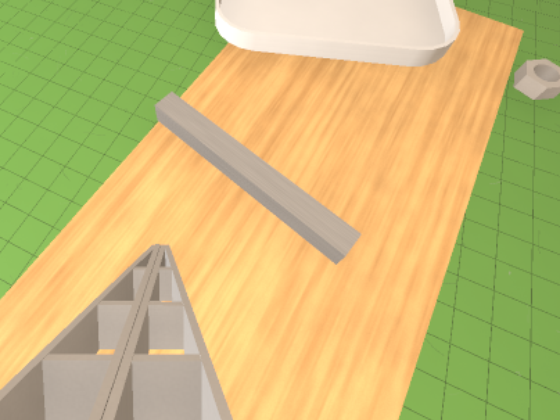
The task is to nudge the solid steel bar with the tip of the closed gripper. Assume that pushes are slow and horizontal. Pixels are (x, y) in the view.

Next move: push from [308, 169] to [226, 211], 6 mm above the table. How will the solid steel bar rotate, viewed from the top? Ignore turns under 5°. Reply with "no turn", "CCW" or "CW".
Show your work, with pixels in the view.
In the view, it goes mostly left.
The center of mass is at [246, 169].
The push's line passes below the center of mass.
Pushing left, below the center of mass, turns it clockwise.
Answer: CW
